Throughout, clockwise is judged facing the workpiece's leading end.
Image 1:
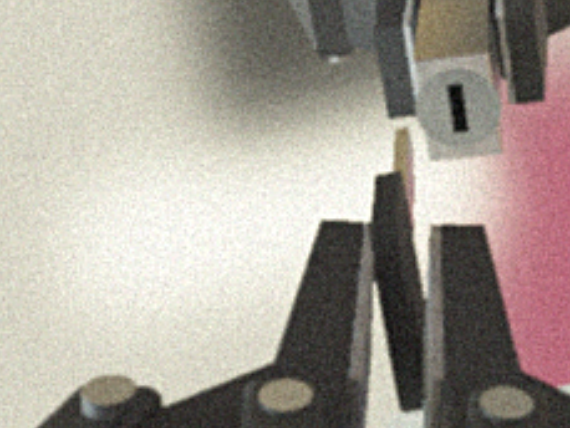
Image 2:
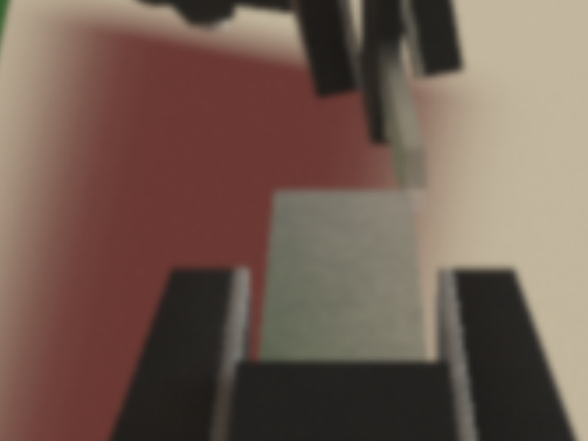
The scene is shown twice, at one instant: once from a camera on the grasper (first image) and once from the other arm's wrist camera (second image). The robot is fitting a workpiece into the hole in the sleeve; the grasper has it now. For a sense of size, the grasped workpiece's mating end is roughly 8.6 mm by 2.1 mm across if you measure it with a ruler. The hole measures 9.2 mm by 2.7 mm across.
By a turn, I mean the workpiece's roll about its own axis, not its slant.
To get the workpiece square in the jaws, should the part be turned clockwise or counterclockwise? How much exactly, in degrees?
counterclockwise, 11.4°

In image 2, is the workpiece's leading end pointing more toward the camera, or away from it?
toward

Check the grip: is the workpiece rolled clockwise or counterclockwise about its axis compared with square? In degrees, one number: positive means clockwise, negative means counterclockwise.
+11.4
